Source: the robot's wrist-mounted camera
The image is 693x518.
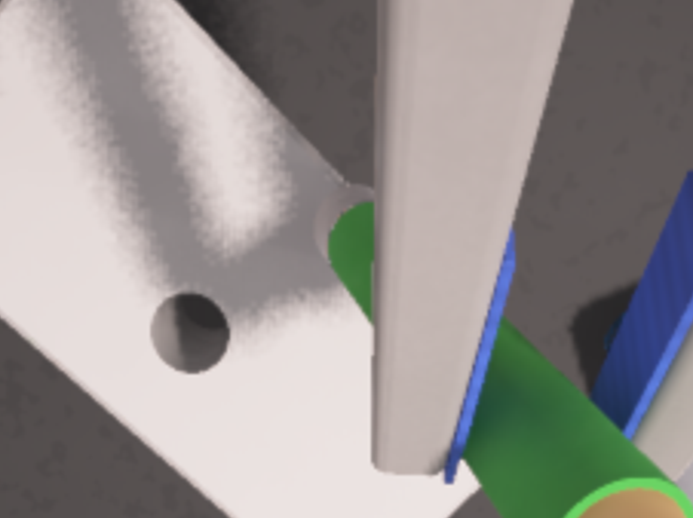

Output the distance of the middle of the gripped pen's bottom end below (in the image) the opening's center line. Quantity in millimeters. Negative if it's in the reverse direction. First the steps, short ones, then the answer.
Leading end at (351, 225), opening at (190, 333)
Gap along the axis ≈ 1.1 mm
Pushed straight in, it lands at (351, 224)
Its miss has a component of 108.8 px toward the top of the picture
Scale that way ≈ 7.66 px/mm
Offset = 108.8 / 7.66 = 14.2 mm
=> -14.2

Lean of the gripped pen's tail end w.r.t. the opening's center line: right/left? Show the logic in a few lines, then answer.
Leading end at (351, 225)
50 mm back along its center line: (456, 351)
If it were straight, that would be at (372, 265)
The difference has a component of 88.8 px right
At about 10.62 px/mm, that's 88.8 / 10.62 = 8.4 mm
Its tail end leans asin(8.4 / 50) = 10° that way, so its leading end points left
=> right

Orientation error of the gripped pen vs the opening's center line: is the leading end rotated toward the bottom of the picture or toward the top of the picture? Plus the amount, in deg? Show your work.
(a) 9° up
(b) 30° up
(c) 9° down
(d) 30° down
Leading end at (351, 225)
50 mm back along its center line: (456, 351)
If it were straight, that would be at (372, 265)
The difference has a component of 88.6 px toward the bottom of the picture
At about 11.1 px/mm, that's 88.6 / 11.1 = 8.0 mm
Its tail end leans asin(8.0 / 50) = 9° that way, so its leading end points toward the top of the picture
=> a

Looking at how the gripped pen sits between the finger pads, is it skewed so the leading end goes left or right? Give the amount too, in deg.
10° left
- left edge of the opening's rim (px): (150, 333)
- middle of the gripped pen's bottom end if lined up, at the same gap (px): (189, 335)
